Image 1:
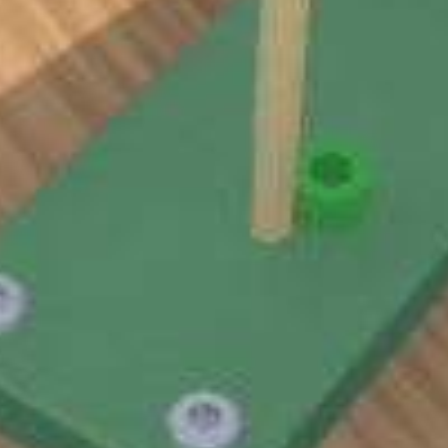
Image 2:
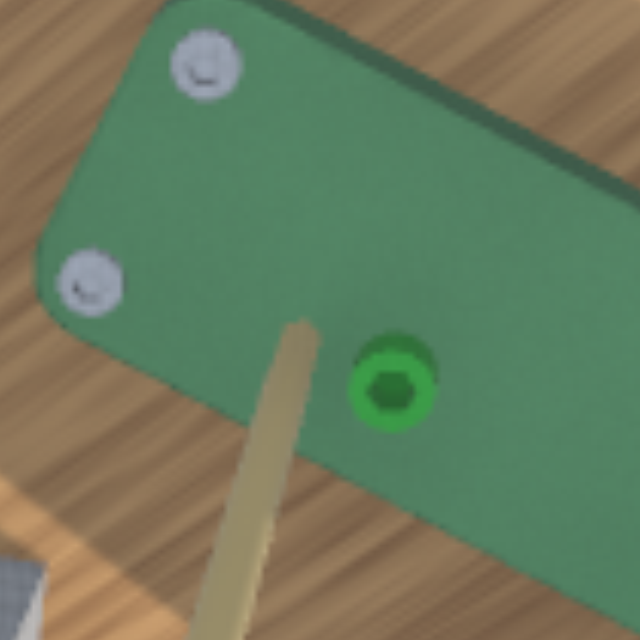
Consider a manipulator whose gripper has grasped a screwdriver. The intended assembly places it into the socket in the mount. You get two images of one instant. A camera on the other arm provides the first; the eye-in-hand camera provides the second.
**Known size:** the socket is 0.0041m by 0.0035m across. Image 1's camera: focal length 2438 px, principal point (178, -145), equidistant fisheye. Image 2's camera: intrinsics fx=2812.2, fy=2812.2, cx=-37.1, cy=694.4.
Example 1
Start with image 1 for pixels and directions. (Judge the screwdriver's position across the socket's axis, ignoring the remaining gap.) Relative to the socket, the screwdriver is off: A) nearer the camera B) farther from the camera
A
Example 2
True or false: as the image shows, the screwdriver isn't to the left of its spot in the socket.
False
